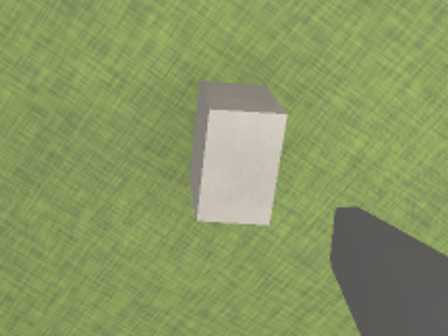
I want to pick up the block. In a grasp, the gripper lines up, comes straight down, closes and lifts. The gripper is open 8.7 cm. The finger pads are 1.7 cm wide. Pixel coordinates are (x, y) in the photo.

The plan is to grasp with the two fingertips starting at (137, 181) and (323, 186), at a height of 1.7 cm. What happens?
It's held firmly, and lifts cleanly.
